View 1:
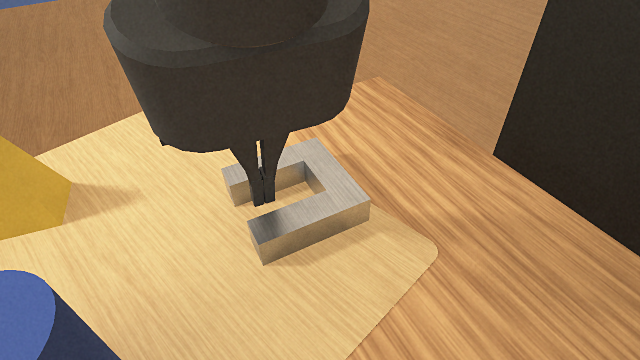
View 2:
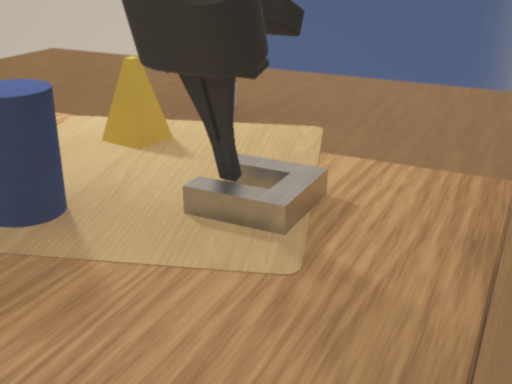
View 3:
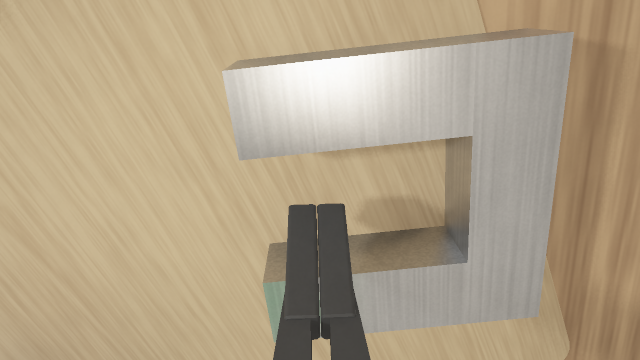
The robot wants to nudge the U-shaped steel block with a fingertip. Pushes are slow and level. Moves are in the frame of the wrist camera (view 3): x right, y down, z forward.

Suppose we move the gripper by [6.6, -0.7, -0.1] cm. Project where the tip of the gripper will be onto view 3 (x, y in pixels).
[532, 194]

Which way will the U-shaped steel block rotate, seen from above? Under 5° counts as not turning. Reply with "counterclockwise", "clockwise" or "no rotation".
no rotation

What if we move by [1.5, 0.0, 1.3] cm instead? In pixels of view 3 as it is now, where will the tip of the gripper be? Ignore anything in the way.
[360, 211]

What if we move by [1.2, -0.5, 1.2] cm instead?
[353, 197]
